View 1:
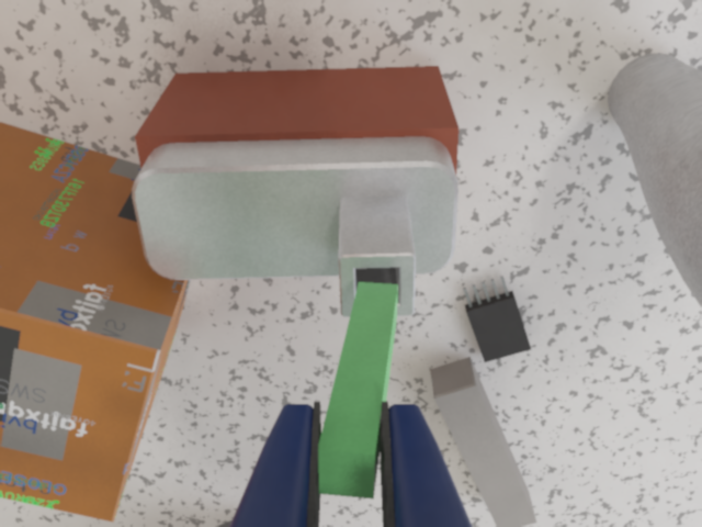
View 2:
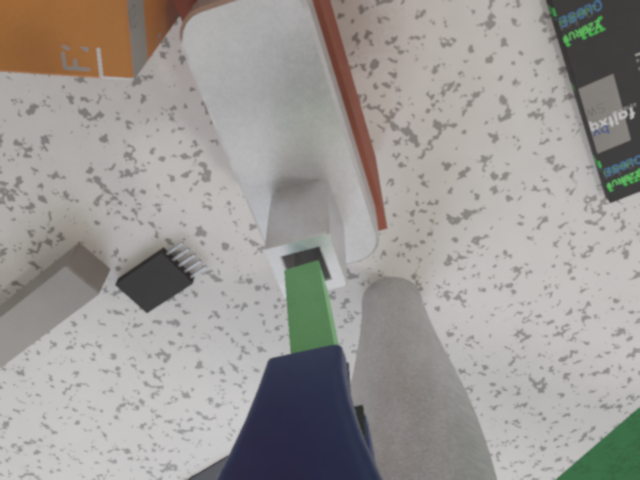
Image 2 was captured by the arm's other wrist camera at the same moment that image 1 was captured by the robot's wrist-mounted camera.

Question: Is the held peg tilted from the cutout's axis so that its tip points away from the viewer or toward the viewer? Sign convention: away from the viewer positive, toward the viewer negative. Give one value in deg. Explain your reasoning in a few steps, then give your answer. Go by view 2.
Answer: If it were straight, the held peg would be seen about 36° from end-on
It's seen about 28° from end-on
Its back end leans 36 - 28 = 8° toward the viewer, so its tip points away from the viewer
=> 8
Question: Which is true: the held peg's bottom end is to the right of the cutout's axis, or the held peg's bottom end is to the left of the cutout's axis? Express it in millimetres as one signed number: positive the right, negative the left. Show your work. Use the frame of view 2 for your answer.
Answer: Tip at (306, 280), cutout at (306, 268)
Gap along the axis ≈ 5.1 mm
Pushed straight in, it lands at (306, 267)
Its miss has a component of 0.2 px to the right
Scale that way ≈ 4.25 px/mm
Offset = 0.2 / 4.25 = 0.0 mm
=> 0.0
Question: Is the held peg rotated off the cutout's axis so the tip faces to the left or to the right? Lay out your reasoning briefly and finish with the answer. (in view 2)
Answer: Tip at (306, 280)
20 mm back along its center line: (312, 326)
If it were straight, that would be at (304, 338)
The difference has a component of 7.8 px to the right
At about 4.95 px/mm, that's 7.8 / 4.95 = 1.6 mm
Its back end leans asin(1.6 / 20) = 5° that way, so its tip points to the left
=> Left
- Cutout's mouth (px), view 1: (377, 287)
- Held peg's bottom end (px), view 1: (377, 300)
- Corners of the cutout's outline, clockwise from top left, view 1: (355, 269), (399, 268), (399, 304), (356, 305)
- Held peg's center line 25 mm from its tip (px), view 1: (365, 367)
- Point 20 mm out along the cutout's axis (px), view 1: (380, 346)
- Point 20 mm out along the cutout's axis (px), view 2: (304, 322)
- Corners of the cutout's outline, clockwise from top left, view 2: (281, 257), (319, 247), (330, 278), (293, 287)
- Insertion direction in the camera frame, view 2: [0.00, -0.54, 0.84]
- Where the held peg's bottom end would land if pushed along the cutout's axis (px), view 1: (377, 286)
